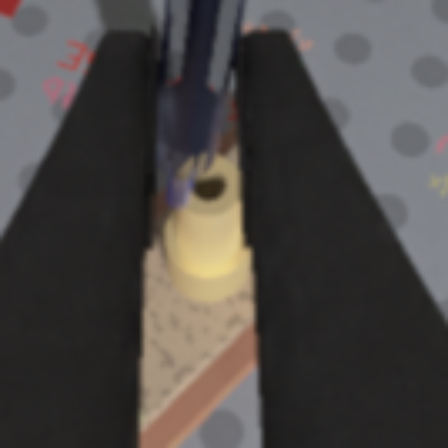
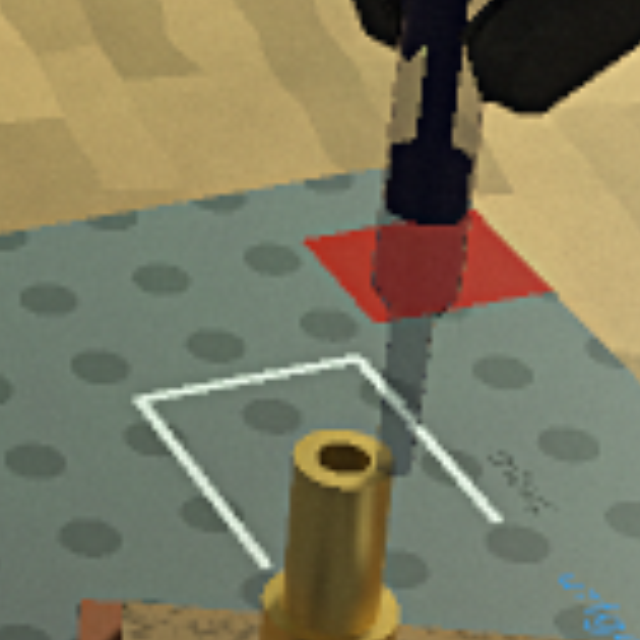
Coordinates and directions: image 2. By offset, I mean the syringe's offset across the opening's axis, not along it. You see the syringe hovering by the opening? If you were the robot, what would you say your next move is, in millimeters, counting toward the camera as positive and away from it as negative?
-1.2 mm

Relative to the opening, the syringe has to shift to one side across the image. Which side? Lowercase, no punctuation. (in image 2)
left

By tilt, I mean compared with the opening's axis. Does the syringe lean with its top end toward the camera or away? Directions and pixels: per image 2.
away
